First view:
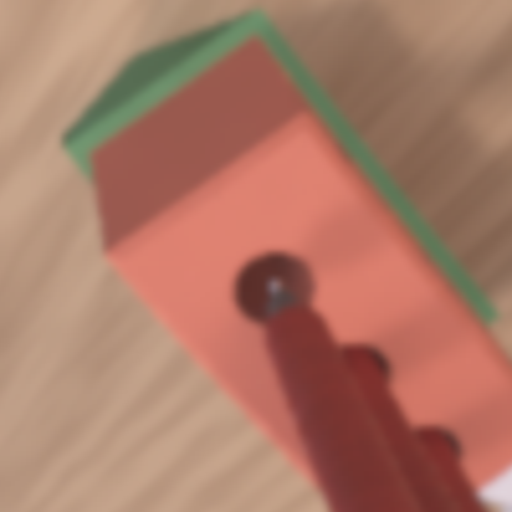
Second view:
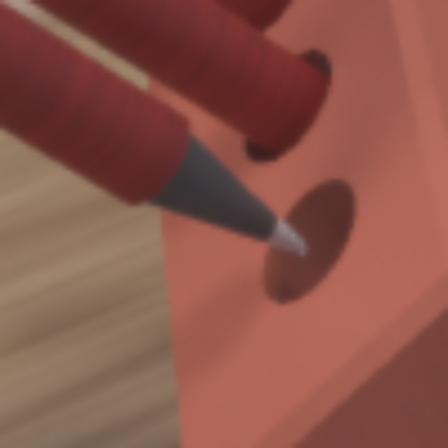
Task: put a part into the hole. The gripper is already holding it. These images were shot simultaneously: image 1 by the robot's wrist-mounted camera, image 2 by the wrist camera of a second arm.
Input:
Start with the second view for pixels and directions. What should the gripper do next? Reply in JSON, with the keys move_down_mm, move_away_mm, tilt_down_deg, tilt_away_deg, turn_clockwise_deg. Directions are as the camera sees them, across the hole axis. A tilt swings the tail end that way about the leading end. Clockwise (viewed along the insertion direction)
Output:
{"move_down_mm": -0.8, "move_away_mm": 0.3, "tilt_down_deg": 0, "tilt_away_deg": 0, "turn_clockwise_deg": 0}
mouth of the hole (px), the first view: (274, 289)
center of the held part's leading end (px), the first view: (274, 283)
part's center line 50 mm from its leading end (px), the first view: (363, 489)
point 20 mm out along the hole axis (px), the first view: (304, 359)
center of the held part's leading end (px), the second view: (303, 250)
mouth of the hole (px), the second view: (309, 241)
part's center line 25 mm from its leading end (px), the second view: (50, 95)
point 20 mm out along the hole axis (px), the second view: (108, 119)
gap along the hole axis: 0.2 mm
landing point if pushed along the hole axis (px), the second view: (305, 251)
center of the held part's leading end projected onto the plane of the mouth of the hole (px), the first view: (274, 283)
